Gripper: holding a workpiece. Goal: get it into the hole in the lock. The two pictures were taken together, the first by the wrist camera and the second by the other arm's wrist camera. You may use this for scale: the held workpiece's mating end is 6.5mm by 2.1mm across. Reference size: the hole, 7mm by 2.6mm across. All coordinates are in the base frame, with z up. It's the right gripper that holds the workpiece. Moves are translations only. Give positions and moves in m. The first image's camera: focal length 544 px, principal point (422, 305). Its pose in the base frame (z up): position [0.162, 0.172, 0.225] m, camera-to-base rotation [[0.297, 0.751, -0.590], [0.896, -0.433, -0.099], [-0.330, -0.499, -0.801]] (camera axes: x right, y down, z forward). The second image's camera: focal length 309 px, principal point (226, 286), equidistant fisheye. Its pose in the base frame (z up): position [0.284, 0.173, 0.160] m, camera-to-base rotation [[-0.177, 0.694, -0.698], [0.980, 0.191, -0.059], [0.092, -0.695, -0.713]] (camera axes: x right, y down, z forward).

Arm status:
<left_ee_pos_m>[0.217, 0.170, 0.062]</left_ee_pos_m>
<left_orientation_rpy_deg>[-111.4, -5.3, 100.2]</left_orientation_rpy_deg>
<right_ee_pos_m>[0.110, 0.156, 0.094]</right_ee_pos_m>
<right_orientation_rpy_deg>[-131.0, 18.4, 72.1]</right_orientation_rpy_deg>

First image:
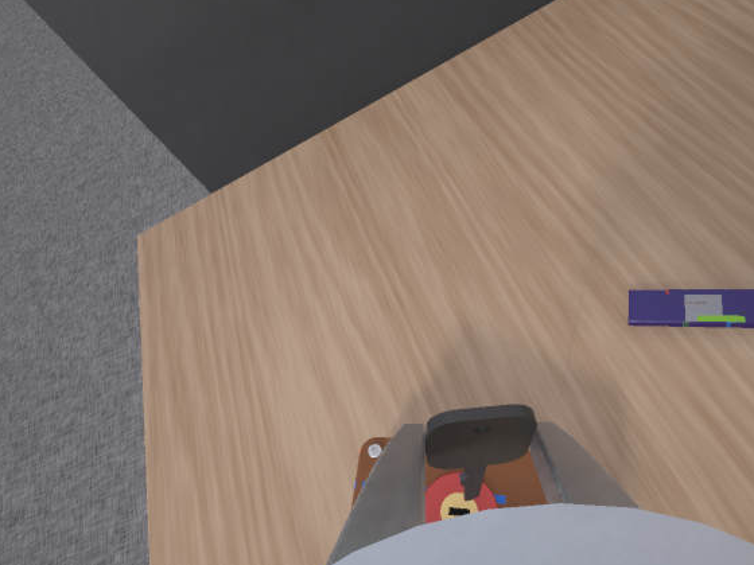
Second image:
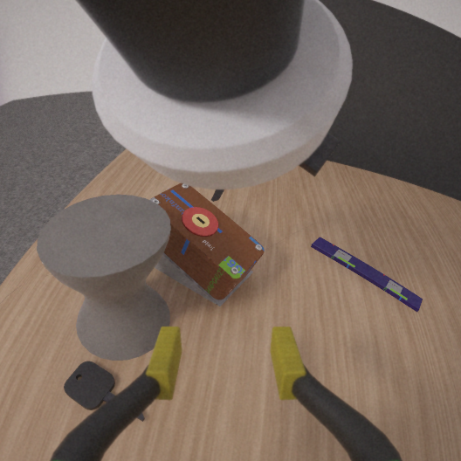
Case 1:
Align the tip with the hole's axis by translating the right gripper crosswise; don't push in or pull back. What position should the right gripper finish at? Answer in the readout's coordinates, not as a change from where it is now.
[0.111, 0.155, 0.094]
